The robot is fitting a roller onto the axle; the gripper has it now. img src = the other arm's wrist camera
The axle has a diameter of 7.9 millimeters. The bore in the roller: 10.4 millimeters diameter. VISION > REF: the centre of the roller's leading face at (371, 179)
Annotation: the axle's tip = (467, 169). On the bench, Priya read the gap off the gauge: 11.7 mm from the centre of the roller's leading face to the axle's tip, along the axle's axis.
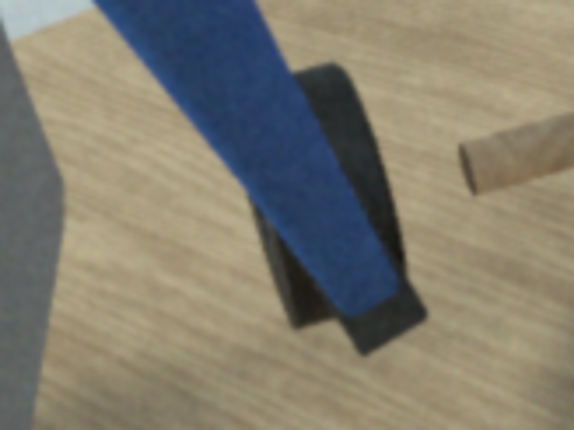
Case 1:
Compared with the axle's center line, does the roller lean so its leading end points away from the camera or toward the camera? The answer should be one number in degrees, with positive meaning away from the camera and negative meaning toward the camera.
0

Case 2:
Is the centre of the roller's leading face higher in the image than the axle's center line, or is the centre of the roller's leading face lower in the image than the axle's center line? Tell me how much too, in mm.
2.4 mm higher

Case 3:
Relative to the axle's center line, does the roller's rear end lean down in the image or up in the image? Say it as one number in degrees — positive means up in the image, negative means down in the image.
0

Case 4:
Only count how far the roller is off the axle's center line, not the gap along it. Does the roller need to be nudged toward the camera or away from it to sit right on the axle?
Toward it

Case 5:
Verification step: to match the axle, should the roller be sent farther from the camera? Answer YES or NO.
NO

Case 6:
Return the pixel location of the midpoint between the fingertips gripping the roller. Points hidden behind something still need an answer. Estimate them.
(356, 263)

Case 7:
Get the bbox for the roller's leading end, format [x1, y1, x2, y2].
[334, 59, 410, 297]

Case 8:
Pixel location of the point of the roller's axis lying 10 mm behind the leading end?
(305, 198)

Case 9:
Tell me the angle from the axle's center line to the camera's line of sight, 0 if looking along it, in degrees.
80

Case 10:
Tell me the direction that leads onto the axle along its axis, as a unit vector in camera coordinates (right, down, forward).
[0.93, -0.28, 0.23]

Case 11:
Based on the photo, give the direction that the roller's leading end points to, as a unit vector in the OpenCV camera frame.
[0.93, -0.28, 0.23]

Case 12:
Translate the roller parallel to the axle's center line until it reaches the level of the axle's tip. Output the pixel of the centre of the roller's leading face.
(447, 158)

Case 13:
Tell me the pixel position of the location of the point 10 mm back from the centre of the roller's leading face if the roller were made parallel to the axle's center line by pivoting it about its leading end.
(305, 198)

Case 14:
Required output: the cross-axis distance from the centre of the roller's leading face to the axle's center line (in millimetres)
13.4
